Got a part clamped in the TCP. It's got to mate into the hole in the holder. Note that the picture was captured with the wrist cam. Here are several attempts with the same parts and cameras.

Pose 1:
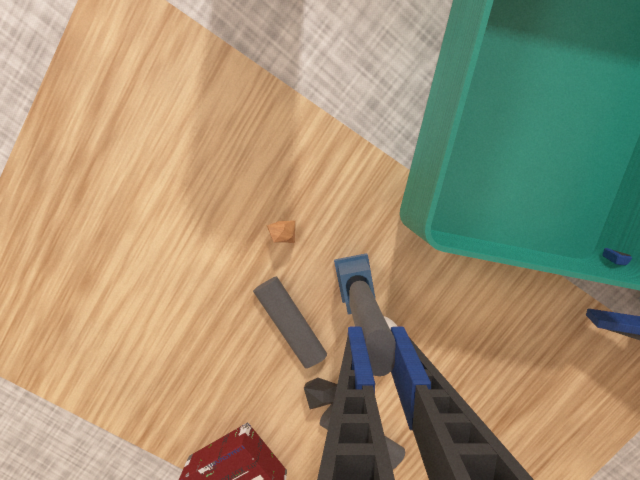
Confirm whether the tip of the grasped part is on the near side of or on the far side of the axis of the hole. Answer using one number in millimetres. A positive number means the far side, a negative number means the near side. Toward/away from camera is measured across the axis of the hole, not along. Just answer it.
-2.2
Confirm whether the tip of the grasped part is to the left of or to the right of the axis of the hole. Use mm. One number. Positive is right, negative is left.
-0.3
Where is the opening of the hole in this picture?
(358, 292)
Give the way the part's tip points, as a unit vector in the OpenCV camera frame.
[0.00, -0.16, 0.99]

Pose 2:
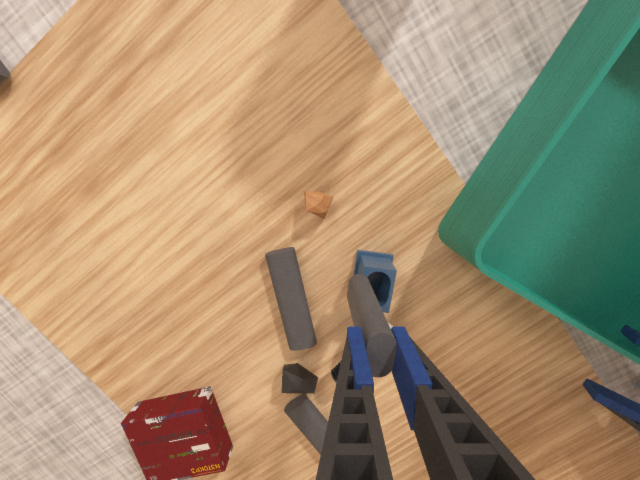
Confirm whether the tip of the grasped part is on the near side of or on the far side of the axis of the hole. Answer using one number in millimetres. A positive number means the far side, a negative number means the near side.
-3.4
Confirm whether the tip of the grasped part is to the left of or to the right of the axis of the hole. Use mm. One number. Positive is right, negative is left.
-9.4
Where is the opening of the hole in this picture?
(376, 290)
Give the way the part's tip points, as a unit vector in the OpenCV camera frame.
[-0.02, -0.24, 0.97]

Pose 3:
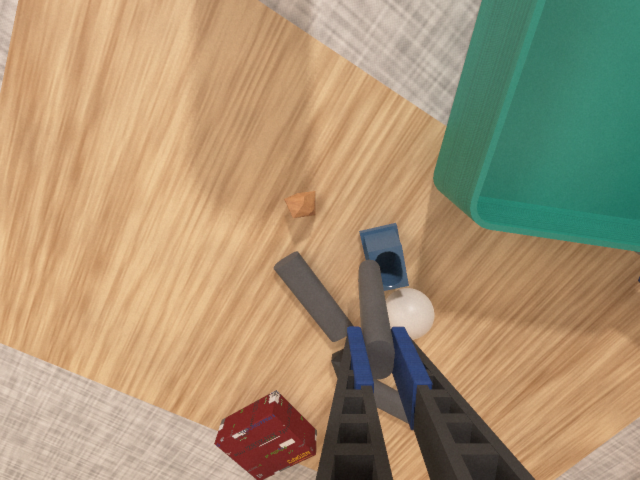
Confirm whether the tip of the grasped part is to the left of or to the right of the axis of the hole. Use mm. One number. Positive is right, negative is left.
-10.5
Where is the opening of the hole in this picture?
(389, 269)
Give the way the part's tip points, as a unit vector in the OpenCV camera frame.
[0.07, -0.40, 0.91]
